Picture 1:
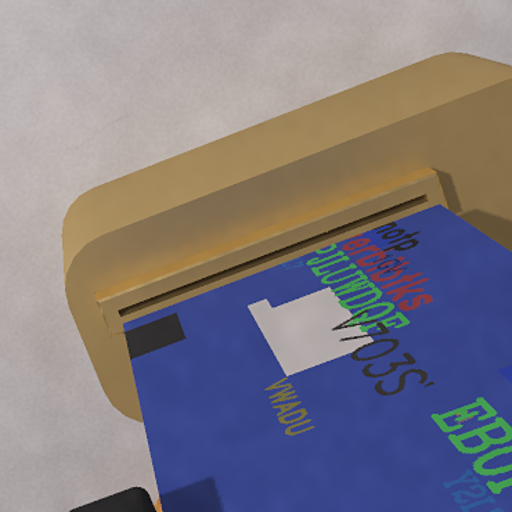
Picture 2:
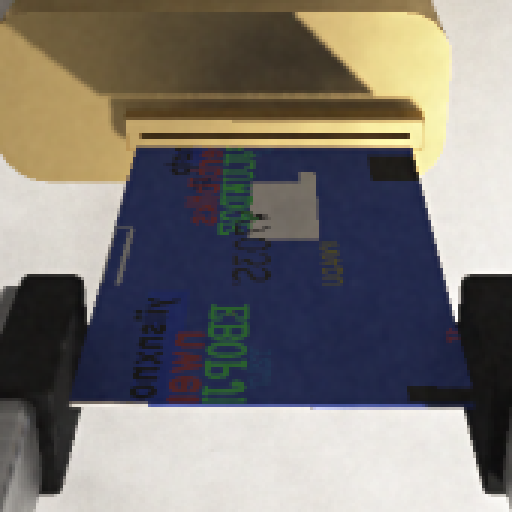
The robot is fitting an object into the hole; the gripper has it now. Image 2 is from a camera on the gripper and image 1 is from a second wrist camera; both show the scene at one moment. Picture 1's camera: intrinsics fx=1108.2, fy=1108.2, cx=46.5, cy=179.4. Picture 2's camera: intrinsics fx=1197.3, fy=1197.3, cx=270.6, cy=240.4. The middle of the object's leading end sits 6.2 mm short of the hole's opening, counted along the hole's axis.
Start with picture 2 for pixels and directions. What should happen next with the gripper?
It's lined up and straight, so guide it straight in.
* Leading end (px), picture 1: (280, 266)
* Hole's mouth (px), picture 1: (271, 256)
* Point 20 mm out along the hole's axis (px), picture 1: (298, 293)
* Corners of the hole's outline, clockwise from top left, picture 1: (123, 308), (420, 196), (422, 203), (126, 315)
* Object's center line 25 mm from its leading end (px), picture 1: (317, 318)
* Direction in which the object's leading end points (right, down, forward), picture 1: [-0.01, -0.21, 0.98]
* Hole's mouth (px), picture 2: (274, 135)
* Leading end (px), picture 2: (273, 147)
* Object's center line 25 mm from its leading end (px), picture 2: (273, 203)
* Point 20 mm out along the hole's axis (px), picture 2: (274, 177)
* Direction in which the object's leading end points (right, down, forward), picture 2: [0.00, -0.47, 0.88]
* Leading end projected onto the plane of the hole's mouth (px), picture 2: (273, 135)
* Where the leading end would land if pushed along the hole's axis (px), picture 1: (272, 255)

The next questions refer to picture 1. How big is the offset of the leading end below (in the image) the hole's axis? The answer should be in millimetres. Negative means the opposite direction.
-0.1
